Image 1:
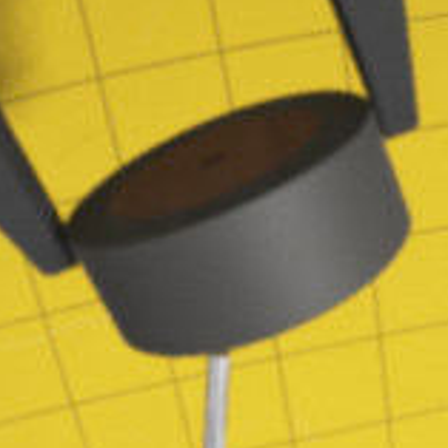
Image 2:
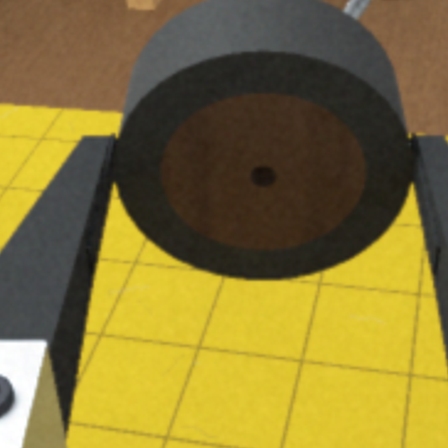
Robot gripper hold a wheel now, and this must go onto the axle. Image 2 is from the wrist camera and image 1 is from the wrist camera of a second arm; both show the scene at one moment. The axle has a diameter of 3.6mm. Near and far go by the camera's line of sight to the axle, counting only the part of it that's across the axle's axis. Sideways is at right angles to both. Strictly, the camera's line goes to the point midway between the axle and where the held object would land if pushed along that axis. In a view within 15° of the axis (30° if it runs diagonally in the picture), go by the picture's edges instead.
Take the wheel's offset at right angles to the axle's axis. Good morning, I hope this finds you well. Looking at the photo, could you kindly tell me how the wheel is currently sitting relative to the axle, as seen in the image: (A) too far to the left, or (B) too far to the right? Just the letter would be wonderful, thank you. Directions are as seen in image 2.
A
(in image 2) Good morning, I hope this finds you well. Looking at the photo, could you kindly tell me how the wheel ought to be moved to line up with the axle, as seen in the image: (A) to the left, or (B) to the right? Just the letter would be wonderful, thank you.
B
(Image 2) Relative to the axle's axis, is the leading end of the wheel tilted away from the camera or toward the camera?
Away
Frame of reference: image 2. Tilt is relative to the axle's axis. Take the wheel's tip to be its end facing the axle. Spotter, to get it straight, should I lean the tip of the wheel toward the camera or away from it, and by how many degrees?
Toward the camera, 18°
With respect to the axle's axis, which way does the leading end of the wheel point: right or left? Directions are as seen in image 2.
Left
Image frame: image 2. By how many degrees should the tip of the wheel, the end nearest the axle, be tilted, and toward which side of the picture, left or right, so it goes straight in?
21° to the right
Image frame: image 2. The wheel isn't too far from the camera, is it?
Yes, it is.
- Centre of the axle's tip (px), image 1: (219, 353)
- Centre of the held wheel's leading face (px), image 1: (262, 267)
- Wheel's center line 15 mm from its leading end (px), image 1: (224, 185)
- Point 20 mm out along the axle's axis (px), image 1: (226, 230)
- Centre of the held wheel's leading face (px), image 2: (263, 105)
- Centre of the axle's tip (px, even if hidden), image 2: (323, 54)
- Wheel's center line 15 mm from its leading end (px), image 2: (263, 159)
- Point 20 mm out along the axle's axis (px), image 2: (276, 122)
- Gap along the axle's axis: 13.1 mm
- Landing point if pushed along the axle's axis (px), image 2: (294, 63)
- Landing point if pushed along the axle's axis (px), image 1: (256, 345)
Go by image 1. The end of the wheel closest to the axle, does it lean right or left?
It leans right.
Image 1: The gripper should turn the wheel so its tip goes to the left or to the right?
So the tip goes to the left.
